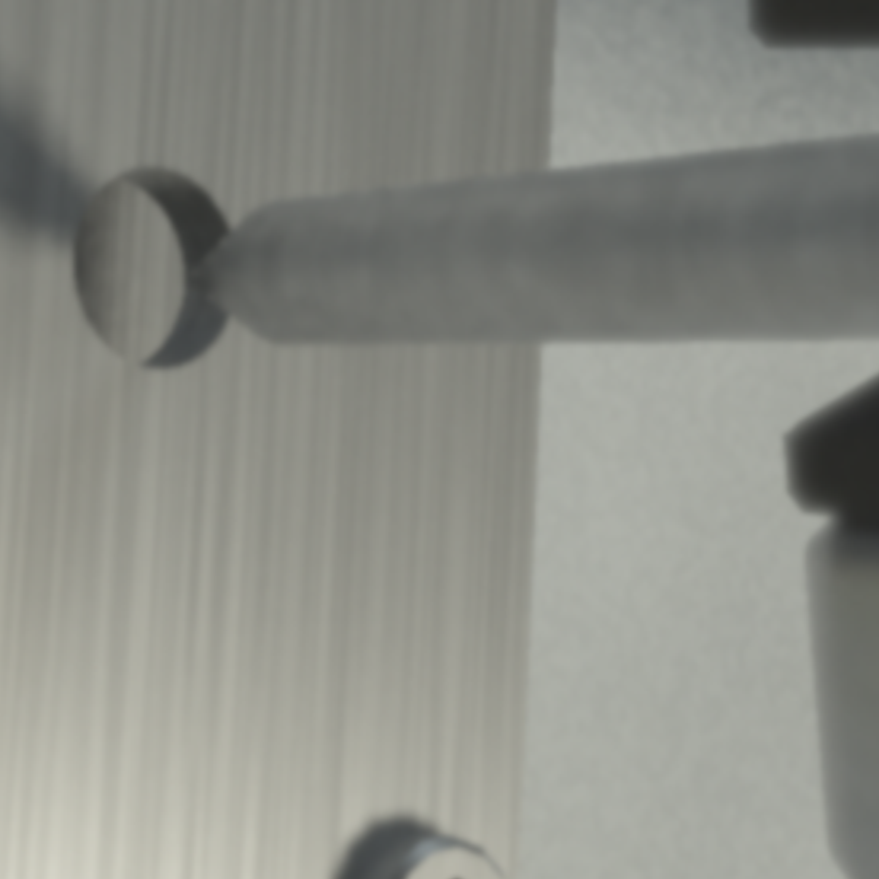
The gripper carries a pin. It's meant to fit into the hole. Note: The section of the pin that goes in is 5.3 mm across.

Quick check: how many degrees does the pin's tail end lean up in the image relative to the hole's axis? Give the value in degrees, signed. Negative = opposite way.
-1

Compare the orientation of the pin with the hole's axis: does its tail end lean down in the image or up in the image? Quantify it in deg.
Down, 1°

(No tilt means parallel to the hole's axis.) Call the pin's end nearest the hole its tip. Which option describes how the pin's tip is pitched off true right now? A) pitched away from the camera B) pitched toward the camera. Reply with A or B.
A

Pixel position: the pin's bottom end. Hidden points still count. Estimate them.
[198, 278]

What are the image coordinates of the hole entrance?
[156, 267]

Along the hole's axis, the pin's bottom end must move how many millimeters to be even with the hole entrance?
2 mm

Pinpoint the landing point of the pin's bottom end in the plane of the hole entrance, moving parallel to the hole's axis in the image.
[162, 281]
